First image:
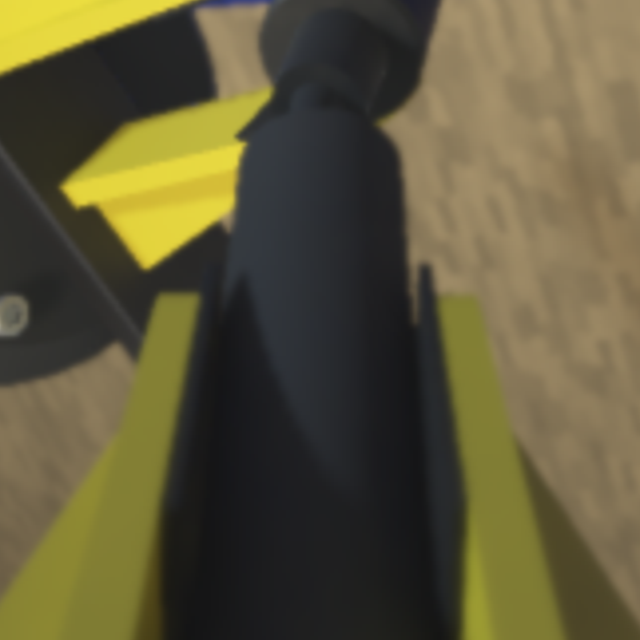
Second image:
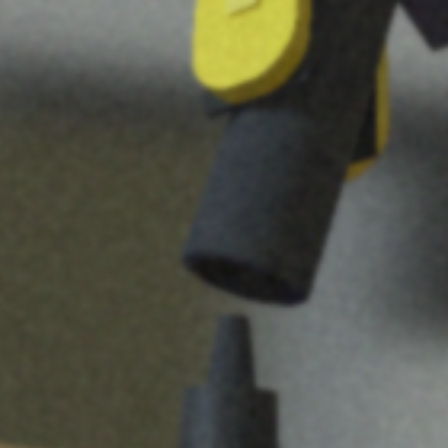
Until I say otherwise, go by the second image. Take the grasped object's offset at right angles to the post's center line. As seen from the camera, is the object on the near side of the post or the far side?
far

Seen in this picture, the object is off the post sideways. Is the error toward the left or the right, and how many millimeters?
Toward the right, 1 mm

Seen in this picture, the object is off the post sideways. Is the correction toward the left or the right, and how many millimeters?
Toward the left, 1 mm

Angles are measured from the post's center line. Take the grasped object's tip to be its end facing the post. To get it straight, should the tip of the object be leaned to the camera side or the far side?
Lean it 3° to the far side.

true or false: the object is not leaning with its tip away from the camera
true

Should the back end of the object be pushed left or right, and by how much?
Left, 15°
